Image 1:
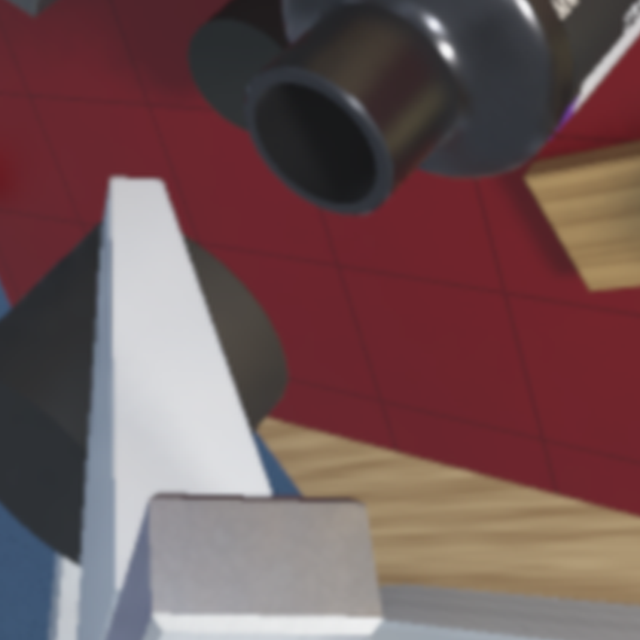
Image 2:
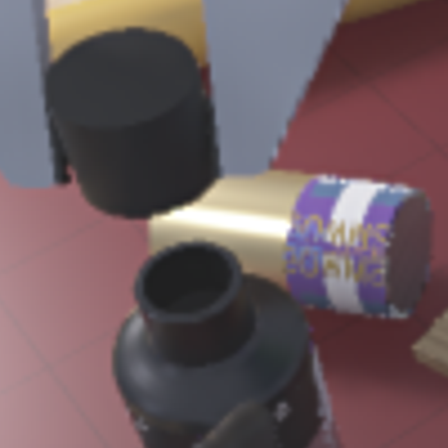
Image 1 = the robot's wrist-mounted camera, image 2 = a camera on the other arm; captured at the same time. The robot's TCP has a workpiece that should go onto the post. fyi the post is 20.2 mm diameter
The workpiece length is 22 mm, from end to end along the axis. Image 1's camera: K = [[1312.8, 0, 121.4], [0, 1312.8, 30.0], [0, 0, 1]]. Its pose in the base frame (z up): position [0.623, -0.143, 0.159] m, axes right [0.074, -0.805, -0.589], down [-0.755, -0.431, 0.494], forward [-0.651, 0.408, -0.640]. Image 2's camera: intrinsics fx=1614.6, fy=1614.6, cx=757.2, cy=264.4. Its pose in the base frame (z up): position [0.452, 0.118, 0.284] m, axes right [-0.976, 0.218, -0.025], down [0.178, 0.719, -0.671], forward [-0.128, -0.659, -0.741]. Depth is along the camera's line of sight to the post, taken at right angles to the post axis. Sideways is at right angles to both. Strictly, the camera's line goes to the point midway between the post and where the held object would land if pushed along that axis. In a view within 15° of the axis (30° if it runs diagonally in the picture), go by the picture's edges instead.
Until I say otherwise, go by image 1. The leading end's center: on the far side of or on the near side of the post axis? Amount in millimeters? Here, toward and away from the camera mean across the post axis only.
Near side, 1.4 mm

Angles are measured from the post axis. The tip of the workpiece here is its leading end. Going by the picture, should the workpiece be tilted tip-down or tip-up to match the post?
tip-down

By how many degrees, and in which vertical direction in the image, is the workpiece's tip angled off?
2° up
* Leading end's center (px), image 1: x=183, y=314
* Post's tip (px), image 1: x=313, y=144
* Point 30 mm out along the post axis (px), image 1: x=143, y=312
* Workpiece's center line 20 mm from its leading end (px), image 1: x=52, y=458
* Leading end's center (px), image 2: x=151, y=169
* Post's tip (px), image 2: x=187, y=279
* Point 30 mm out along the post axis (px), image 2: x=149, y=173
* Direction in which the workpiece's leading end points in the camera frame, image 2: [-0.05, 0.66, 0.75]
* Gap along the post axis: 27.6 mm
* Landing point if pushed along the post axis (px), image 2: x=186, y=266
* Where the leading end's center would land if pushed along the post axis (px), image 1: x=338, y=157
